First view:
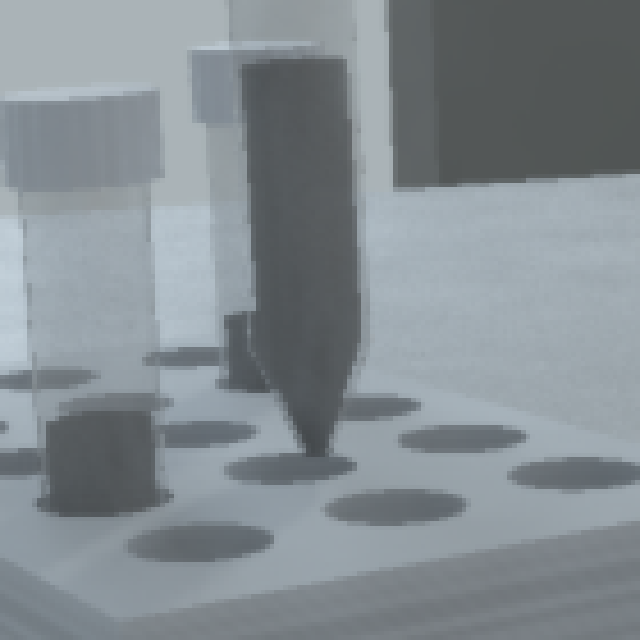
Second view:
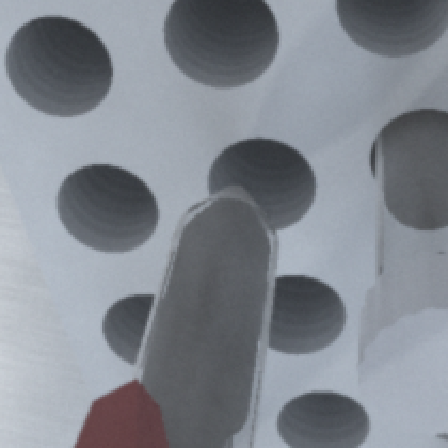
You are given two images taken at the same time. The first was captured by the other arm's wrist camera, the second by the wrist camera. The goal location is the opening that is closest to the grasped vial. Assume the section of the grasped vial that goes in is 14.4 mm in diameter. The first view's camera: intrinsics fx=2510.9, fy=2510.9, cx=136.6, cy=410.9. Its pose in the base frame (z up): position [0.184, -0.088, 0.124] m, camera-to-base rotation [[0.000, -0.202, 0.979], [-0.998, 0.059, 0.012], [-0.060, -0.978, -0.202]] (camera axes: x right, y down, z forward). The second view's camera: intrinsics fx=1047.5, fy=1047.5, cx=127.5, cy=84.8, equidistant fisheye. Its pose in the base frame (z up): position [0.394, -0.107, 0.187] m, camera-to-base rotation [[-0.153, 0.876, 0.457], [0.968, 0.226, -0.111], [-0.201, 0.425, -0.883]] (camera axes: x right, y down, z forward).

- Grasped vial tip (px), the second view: (235, 195)
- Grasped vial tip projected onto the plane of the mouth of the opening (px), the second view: (236, 191)

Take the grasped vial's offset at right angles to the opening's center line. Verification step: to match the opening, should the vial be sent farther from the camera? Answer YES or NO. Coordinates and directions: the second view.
NO

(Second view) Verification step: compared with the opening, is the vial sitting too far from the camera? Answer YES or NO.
YES
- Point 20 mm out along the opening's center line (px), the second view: (247, 265)
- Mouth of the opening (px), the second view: (261, 186)
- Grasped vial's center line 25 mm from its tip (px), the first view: (304, 244)
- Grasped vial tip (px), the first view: (316, 452)
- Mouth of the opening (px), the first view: (288, 467)

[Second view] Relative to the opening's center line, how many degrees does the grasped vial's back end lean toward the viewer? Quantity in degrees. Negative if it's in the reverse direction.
1
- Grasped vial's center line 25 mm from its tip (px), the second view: (215, 295)
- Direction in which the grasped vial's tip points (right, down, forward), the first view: [0.07, 0.97, 0.23]
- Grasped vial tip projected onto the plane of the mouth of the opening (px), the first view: (316, 462)
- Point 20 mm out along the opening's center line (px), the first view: (280, 300)

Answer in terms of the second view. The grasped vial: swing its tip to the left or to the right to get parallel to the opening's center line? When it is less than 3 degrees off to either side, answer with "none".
none

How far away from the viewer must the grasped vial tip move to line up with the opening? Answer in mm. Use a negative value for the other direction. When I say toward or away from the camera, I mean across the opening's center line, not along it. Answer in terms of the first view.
-2

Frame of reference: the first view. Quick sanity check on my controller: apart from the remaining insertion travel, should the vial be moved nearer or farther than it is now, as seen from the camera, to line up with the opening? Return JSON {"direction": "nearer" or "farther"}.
{"direction": "nearer"}

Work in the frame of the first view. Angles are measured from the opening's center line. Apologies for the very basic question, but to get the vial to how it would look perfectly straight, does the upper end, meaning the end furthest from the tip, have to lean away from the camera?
Yes

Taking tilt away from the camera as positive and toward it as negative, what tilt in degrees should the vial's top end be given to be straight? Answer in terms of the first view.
+2°
